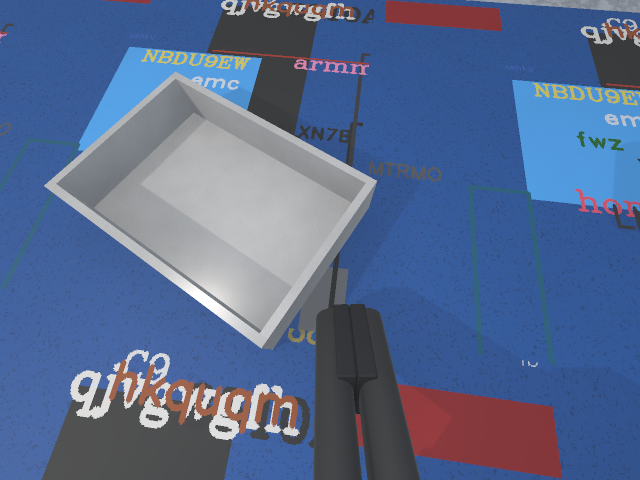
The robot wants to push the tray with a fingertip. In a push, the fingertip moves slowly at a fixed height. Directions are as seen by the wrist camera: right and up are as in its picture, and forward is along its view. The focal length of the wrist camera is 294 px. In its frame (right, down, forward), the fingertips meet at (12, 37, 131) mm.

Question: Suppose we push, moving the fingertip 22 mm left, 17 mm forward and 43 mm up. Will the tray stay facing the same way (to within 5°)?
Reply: No.

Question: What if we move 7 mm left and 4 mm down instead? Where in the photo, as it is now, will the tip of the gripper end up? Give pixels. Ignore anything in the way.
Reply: (333, 332)
